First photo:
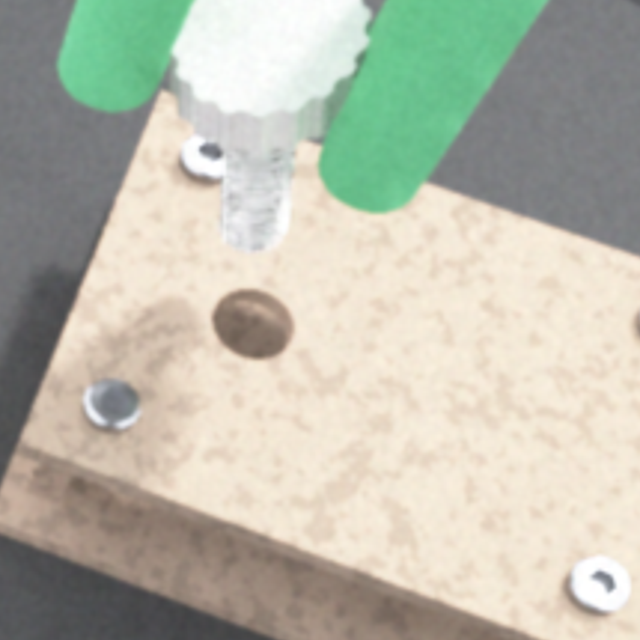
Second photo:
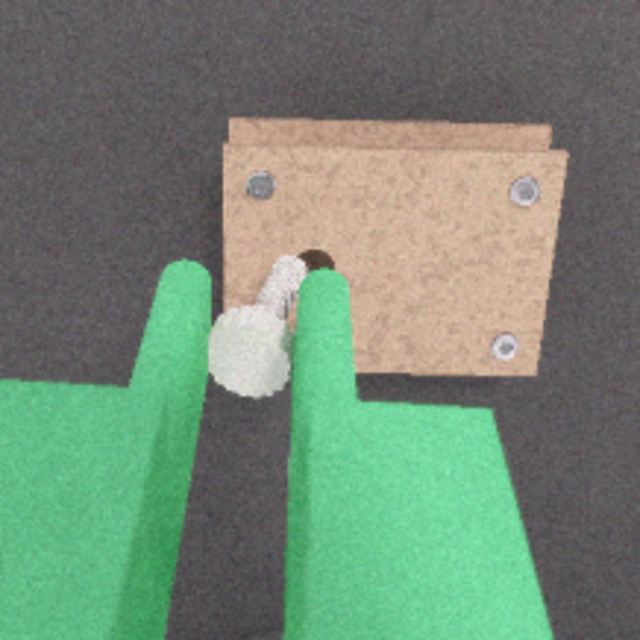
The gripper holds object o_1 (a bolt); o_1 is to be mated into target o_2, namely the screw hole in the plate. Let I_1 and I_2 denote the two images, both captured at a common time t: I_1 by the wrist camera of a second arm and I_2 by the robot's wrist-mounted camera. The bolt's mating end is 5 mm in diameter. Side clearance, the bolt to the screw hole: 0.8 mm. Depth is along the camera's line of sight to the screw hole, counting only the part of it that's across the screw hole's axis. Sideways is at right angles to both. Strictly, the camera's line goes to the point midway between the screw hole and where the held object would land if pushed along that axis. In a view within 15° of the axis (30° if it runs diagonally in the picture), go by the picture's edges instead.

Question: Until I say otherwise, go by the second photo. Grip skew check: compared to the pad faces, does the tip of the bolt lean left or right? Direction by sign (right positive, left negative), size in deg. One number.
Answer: 13
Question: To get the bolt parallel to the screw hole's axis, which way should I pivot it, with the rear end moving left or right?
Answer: right
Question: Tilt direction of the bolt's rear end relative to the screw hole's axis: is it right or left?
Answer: left
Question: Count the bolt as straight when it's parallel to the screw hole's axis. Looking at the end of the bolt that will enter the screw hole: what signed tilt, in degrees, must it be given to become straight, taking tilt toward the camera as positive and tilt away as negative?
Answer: -10°
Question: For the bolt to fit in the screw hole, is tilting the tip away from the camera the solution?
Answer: Yes
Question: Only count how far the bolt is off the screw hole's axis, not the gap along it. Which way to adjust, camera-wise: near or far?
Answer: Far.
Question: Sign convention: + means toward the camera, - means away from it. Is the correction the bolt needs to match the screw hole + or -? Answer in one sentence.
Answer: The correction is -.
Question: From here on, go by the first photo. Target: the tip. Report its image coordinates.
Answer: (252, 226)
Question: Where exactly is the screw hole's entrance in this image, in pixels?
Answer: (253, 323)
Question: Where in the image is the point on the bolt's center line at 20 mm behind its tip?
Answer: (266, 57)
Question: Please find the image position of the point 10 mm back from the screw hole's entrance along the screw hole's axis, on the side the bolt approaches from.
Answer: (299, 246)
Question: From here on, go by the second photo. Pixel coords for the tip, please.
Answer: (291, 269)
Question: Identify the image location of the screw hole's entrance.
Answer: (313, 269)
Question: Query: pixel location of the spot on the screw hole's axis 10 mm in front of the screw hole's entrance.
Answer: (313, 296)
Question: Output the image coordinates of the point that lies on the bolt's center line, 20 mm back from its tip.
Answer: (251, 350)
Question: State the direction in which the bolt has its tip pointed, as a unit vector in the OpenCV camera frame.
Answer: [0.26, -0.63, 0.73]
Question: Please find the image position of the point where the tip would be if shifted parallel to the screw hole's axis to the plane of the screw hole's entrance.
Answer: (291, 251)
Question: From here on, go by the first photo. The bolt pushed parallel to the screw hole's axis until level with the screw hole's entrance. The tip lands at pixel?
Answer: (223, 280)
